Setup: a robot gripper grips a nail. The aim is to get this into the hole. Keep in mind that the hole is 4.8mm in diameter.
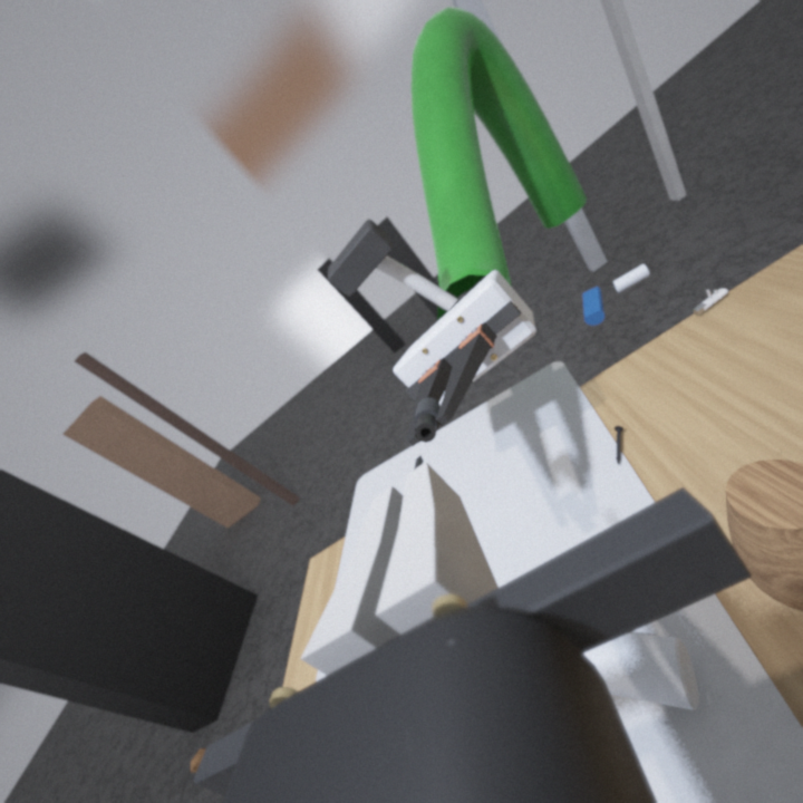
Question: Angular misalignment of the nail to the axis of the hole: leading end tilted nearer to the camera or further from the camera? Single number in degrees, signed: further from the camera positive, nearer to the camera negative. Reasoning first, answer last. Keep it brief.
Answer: Leading end at (420, 455)
10 mm back along its center line: (418, 469)
If it were straight, that would be at (418, 469)
The difference has a component of 0.1 px further from the camera
At about 2.67 px/mm, that's 0.1 / 2.67 = 0.0 mm
Its back end leans asin(0.0 / 10) = 0° that way
=> 0
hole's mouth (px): (425, 432)
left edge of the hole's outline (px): (420, 432)
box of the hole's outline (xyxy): [420, 427, 431, 438]
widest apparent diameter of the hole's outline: 12 px
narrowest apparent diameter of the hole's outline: 11 px
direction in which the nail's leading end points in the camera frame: [0.08, -0.33, 0.94]
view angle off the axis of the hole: 23°
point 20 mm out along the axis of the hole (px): (422, 454)
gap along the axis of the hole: 22.4 mm
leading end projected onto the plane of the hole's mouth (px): (423, 431)
